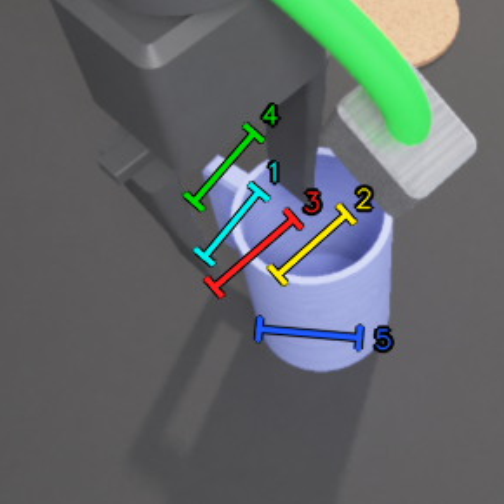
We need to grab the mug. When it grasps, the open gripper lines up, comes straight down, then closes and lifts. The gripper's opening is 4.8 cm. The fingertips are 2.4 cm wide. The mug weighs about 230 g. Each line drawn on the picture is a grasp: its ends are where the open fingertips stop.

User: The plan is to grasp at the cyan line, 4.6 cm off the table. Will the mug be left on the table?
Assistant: No.
